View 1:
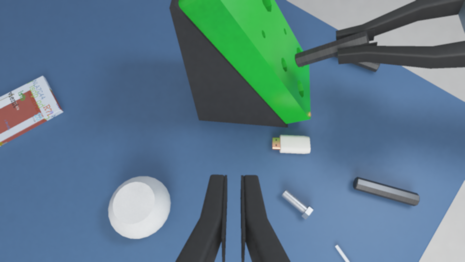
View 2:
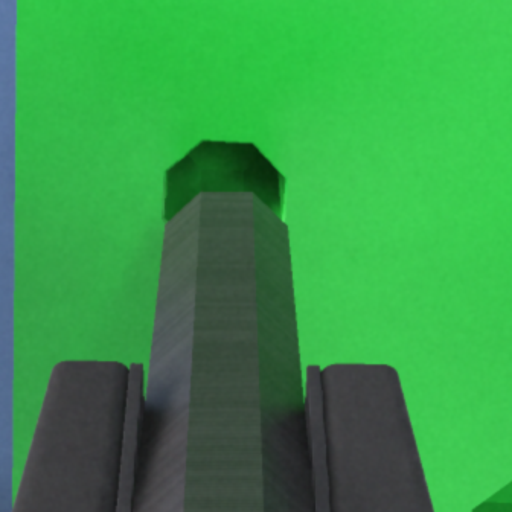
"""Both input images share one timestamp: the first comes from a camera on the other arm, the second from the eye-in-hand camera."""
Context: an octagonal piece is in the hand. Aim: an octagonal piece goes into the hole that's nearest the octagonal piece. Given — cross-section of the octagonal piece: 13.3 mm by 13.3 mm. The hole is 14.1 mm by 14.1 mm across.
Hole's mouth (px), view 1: (284, 64)
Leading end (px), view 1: (297, 60)
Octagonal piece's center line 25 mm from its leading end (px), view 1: (322, 52)
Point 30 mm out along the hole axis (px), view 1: (313, 55)
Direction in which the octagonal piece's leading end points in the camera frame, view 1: [-0.83, 0.17, 0.53]
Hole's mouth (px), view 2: (224, 199)
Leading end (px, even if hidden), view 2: (226, 245)
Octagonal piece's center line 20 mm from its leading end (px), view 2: (225, 329)
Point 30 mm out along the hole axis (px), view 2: (223, 314)
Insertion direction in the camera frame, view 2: [0.01, -0.34, 0.94]
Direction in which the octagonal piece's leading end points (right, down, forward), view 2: [0.01, -0.33, 0.94]
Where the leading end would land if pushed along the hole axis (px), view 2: (226, 199)
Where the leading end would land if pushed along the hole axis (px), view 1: (284, 64)
